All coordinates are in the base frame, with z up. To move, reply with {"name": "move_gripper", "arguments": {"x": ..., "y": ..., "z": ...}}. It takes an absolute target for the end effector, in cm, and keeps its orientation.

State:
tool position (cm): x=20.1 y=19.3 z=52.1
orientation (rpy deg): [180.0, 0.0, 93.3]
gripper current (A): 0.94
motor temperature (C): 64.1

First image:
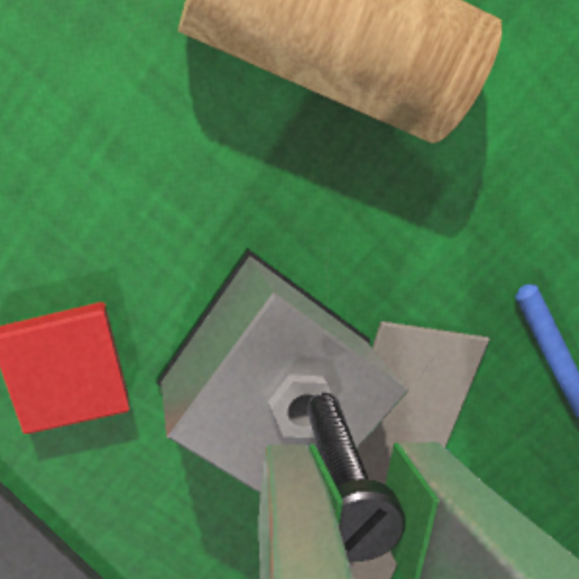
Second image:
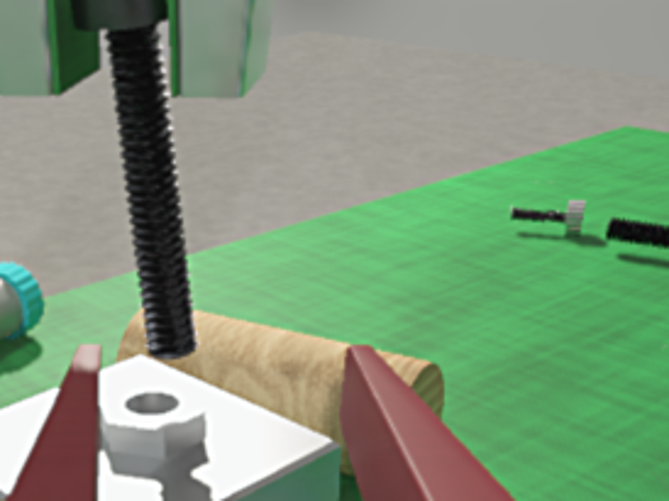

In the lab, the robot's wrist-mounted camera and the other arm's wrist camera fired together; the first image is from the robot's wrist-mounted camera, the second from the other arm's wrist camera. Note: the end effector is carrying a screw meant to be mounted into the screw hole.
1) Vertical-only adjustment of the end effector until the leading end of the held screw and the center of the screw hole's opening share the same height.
{"name": "move_gripper", "arguments": {"x": 20.1, "y": 19.3, "z": 51.4}}

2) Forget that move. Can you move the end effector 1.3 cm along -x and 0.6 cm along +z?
{"name": "move_gripper", "arguments": {"x": 18.8, "y": 19.3, "z": 52.7}}
